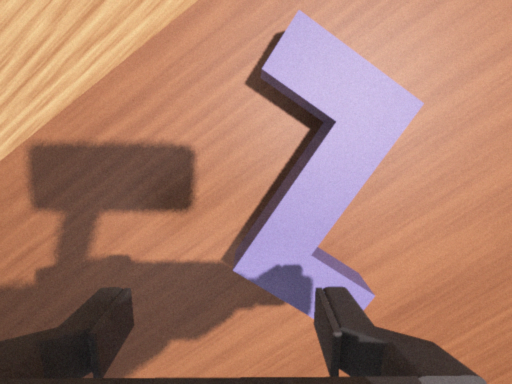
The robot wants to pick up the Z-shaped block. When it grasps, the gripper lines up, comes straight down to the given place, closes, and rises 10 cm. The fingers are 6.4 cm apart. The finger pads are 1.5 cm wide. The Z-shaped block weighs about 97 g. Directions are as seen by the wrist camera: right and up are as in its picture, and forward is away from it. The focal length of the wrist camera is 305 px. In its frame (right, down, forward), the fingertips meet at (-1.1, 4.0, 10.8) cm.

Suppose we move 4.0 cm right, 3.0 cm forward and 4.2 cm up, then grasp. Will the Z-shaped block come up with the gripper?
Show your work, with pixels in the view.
Open fingertips: (247, 189) and (389, 189)
Their height above the table: 1.8 cm
Way in: clear.
The fingers overlap it by 0.5 cm from their tips.
Width at the pads: 3.9 cm
Once gripped, the pads press on it about 5° from head-on.
Weight: about 97 g
Center of mass: (317, 186), 0.0 cm horizontally from the middle of where it's gripped
The pads can hold that.
Answer: Yes

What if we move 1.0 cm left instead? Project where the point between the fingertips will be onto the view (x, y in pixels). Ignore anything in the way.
(195, 306)
